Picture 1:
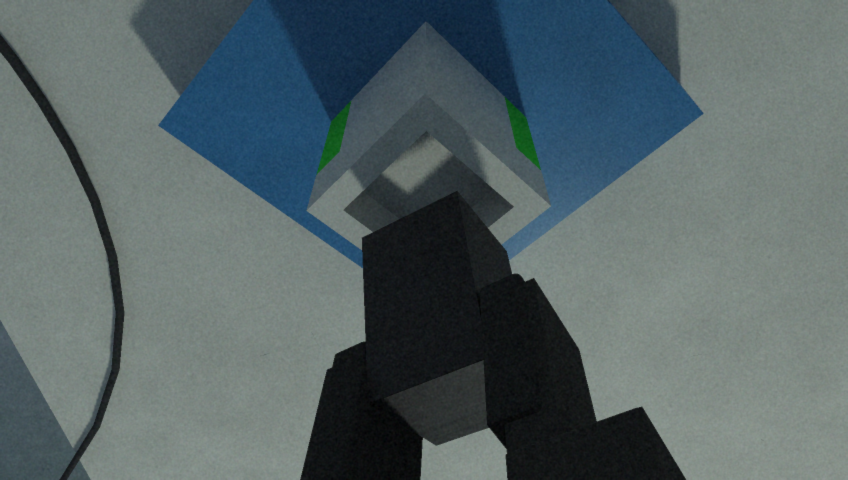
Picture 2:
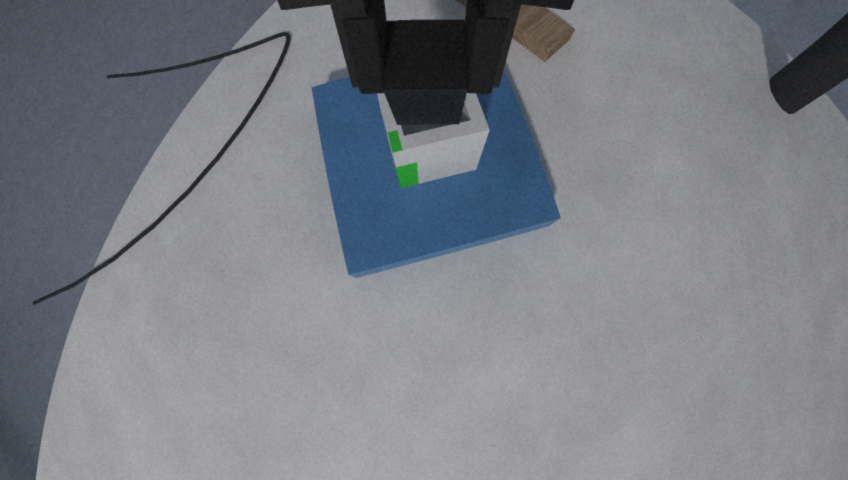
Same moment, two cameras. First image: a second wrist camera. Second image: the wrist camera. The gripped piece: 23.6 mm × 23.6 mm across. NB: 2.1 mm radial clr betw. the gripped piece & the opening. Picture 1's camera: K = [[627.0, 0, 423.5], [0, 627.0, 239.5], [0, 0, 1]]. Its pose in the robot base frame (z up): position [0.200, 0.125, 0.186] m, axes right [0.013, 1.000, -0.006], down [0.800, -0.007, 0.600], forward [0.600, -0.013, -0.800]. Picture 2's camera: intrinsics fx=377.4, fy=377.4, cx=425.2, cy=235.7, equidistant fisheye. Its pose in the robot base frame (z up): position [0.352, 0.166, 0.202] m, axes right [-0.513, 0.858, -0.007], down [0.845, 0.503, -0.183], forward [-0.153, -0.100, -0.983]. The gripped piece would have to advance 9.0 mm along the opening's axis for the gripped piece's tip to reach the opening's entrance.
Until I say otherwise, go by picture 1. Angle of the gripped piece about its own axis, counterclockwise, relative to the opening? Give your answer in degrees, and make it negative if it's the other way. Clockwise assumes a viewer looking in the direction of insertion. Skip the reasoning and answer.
-14.9
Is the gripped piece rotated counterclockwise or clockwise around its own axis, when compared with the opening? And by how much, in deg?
14.9 degrees clockwise
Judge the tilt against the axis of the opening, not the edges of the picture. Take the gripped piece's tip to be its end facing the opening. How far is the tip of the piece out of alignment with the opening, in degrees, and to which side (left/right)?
5.5 degrees, left
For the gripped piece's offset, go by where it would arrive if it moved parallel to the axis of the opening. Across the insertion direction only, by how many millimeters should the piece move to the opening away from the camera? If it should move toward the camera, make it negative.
-3.5 mm
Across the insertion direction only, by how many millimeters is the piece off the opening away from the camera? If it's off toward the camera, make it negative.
+3.5 mm
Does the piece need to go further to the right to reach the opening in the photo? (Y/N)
N
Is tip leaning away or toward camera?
toward
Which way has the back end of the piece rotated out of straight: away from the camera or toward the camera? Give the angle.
Away from the camera, 11.6°
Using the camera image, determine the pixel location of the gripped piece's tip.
(436, 244)
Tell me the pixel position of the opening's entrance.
(428, 208)
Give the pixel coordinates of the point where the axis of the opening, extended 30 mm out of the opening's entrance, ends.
(428, 296)
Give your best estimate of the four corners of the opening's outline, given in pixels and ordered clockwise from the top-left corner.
(342, 210), (426, 131), (514, 206), (430, 274)
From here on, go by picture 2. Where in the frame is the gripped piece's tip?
(427, 95)
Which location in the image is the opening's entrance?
(428, 99)
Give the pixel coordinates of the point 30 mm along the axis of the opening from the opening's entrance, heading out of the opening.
(428, 55)
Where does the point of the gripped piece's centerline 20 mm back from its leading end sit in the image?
(426, 77)
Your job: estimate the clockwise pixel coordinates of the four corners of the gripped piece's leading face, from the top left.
(397, 69), (457, 68), (459, 124), (397, 125)
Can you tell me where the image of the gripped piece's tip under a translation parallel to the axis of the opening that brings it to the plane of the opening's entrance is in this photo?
(428, 107)
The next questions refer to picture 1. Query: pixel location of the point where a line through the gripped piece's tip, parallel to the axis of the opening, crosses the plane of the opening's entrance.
(435, 220)
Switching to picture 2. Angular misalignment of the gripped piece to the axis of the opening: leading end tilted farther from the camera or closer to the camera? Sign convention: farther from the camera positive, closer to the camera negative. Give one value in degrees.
+12.8
